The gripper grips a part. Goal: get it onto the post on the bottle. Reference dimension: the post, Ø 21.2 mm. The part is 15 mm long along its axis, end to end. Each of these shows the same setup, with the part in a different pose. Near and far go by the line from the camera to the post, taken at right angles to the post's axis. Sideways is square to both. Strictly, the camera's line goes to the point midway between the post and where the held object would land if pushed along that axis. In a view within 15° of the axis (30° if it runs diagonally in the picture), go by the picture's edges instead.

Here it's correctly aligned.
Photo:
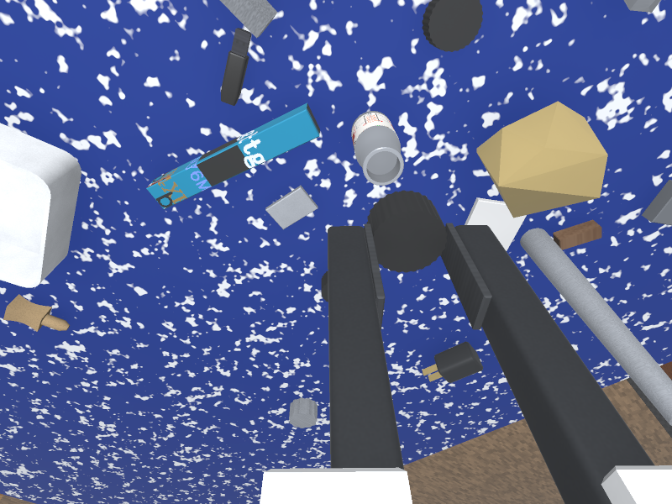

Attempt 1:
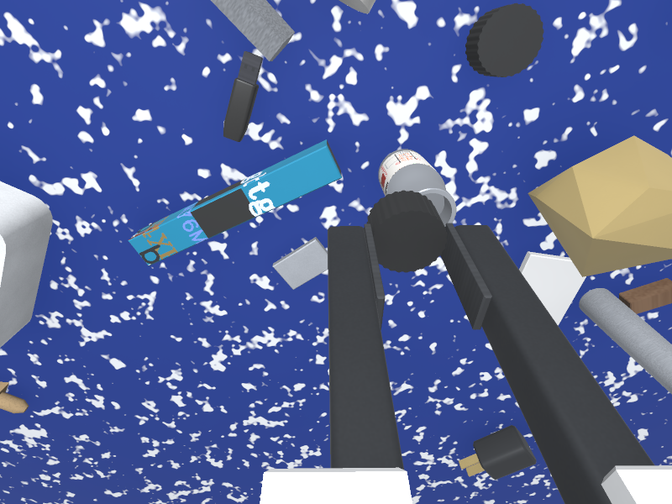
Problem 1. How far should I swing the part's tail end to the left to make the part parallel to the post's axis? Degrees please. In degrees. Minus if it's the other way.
-4

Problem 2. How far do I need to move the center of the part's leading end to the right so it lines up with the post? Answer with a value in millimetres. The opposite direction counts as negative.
11

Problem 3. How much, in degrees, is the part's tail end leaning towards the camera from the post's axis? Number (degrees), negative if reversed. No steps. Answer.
-7

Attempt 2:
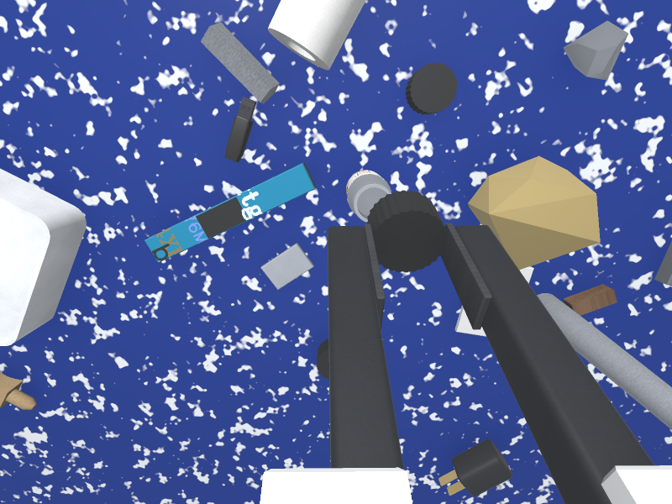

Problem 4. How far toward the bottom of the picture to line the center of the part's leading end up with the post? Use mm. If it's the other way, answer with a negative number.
1

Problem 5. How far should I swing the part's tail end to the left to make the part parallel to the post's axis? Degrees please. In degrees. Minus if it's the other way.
2

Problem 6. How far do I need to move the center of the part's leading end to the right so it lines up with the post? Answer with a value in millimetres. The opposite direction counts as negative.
-6

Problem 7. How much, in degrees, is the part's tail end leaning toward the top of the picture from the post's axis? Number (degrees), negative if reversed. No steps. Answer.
-19

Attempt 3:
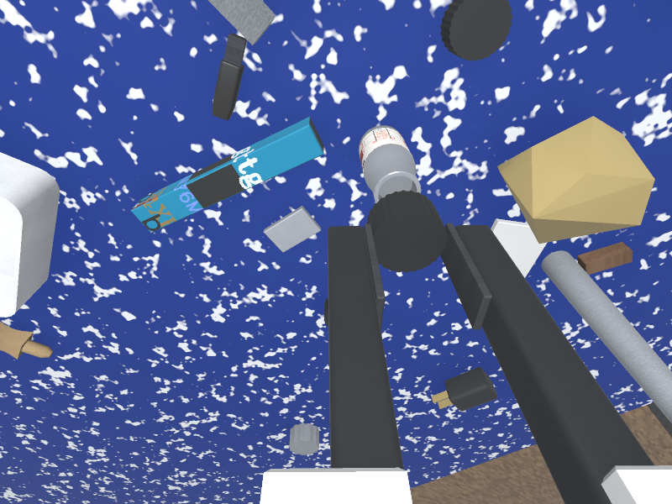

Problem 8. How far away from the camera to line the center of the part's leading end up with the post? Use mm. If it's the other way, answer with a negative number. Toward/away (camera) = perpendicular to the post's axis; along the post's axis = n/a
1

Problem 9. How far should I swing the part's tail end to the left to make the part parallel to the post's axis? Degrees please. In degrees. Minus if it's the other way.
0

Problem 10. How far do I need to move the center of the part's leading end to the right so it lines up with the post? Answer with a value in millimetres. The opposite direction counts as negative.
2

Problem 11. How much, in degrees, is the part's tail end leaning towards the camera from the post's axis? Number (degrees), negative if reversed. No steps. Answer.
0

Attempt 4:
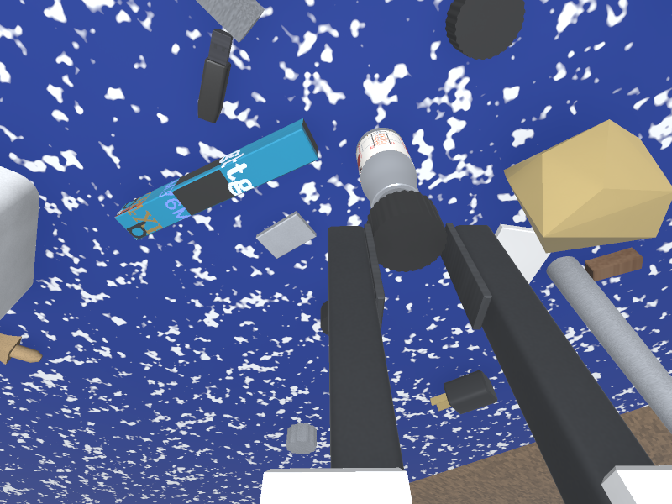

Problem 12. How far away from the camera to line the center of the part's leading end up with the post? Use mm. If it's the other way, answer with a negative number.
0

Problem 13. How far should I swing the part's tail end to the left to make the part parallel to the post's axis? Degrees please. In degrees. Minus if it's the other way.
0

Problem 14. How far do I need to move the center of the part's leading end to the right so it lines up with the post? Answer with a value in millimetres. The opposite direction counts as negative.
0

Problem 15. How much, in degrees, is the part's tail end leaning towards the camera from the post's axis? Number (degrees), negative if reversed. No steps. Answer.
0
